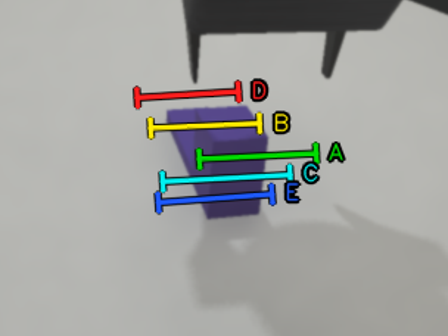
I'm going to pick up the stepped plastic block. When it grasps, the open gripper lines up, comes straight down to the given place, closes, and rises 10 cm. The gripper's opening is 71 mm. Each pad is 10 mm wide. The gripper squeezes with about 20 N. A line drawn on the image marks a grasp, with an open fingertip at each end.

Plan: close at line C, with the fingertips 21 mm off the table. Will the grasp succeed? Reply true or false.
true
